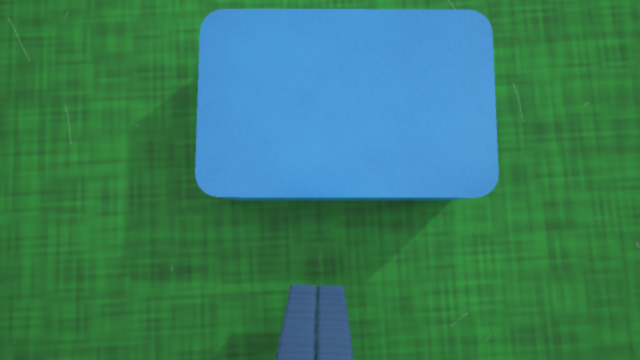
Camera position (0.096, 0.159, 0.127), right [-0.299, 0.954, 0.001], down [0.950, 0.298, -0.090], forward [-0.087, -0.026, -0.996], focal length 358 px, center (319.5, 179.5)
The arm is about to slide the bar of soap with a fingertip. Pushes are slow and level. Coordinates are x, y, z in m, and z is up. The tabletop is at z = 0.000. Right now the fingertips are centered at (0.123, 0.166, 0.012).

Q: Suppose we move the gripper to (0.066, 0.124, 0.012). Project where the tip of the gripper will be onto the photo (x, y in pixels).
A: (245, 91)

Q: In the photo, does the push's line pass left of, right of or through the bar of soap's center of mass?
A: Left of it

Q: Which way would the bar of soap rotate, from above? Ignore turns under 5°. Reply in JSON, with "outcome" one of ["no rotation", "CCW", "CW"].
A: {"outcome": "CW"}
